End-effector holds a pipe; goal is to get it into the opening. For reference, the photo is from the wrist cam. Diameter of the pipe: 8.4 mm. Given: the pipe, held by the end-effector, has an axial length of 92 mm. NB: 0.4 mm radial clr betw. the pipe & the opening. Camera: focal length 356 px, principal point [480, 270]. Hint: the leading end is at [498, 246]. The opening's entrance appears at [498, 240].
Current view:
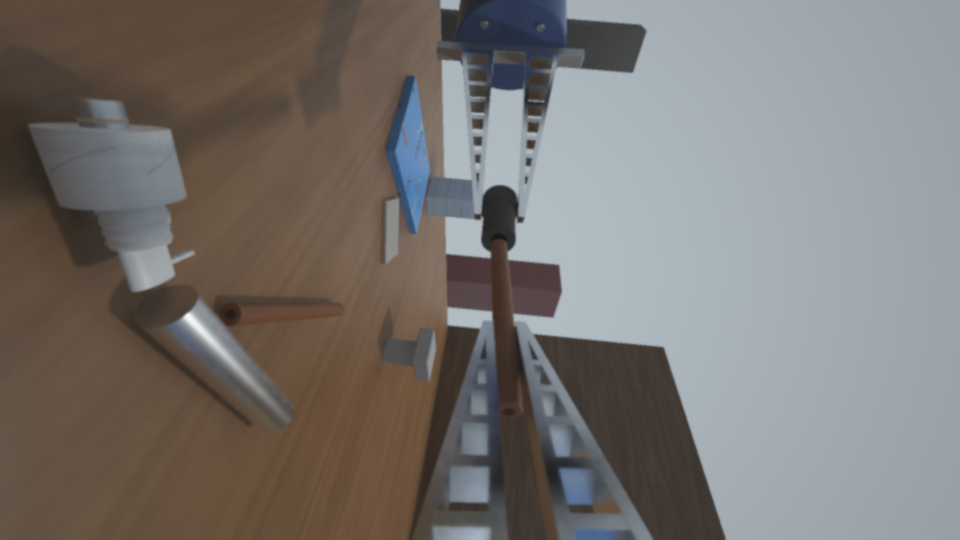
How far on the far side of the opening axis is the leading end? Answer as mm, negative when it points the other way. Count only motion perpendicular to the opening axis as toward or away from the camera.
-3
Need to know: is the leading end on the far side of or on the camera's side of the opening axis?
Camera's side
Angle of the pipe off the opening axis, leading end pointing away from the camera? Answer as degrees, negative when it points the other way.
+6.7
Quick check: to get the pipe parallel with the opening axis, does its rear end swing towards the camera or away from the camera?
Away
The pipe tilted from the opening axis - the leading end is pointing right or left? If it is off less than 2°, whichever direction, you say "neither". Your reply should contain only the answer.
Left
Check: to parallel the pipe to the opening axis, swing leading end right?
Yes
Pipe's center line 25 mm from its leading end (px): [500, 276]
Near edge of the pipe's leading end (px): [498, 238]
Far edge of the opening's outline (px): [498, 247]
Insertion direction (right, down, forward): [0.06, -0.68, 0.73]
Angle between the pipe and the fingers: 17.3°
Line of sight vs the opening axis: 38.3°
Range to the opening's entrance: 19.0 cm
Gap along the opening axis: 9 mm
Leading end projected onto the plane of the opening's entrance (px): [499, 235]
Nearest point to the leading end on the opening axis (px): [497, 251]
